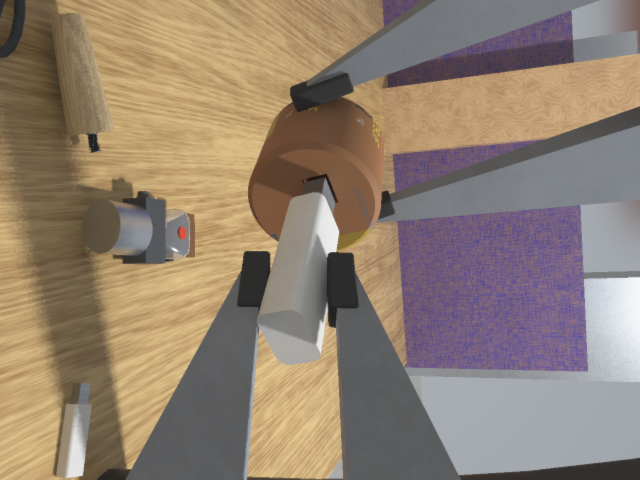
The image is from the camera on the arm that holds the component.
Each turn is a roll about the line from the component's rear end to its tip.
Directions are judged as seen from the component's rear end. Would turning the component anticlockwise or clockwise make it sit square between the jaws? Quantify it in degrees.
Clockwise, 22°

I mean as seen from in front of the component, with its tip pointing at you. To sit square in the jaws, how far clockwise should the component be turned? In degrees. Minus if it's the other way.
-22

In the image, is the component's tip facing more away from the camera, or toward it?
Away

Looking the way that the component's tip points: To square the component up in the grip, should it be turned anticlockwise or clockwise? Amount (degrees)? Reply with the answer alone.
Clockwise, 22°
